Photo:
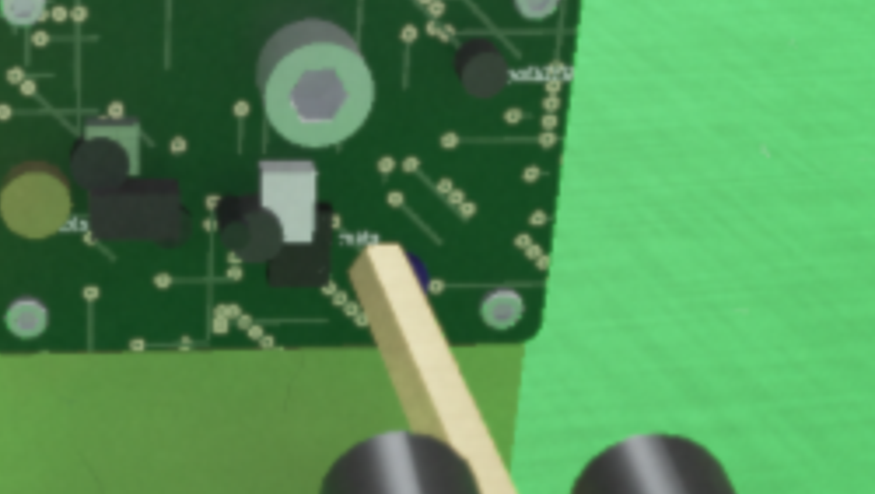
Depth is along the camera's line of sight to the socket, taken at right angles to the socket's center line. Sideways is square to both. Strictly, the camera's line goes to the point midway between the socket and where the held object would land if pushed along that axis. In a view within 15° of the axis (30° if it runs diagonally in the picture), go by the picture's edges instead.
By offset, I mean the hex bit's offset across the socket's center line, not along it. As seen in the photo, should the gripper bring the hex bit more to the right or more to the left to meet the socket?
It should bring it more to the right.
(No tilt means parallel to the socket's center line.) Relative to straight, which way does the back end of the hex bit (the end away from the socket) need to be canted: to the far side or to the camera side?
Far side
